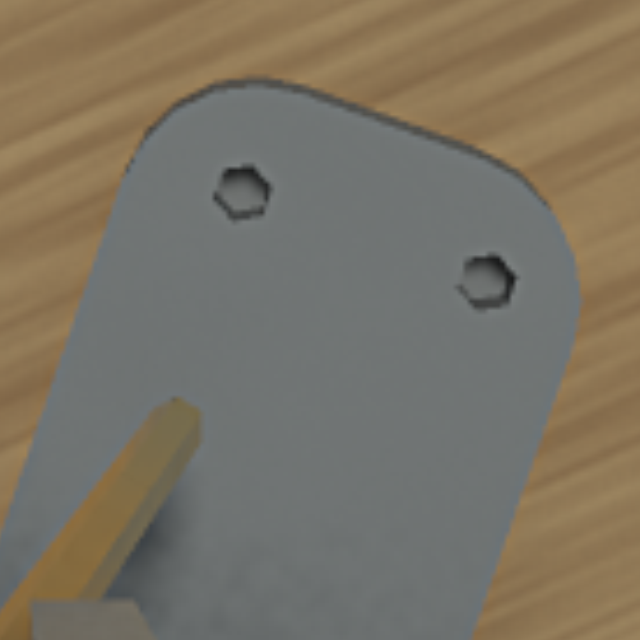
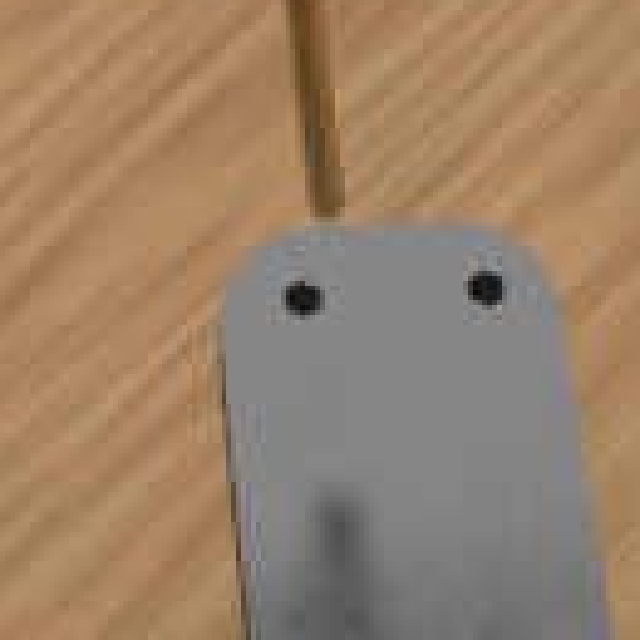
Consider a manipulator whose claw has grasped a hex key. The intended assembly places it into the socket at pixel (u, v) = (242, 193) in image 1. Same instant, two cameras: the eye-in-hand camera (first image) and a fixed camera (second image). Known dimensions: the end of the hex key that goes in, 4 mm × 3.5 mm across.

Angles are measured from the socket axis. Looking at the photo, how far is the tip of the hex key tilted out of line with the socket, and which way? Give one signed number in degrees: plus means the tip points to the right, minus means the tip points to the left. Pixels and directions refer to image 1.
6.7°
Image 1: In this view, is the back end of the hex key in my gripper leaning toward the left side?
Yes
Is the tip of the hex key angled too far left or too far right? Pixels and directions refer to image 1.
Too far right
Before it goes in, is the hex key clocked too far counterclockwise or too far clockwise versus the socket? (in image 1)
counterclockwise
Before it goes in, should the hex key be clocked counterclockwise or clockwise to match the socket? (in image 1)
clockwise
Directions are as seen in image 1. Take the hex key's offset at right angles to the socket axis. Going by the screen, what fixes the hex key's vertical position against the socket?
Bring it higher
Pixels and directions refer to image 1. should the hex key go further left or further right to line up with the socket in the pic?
further right
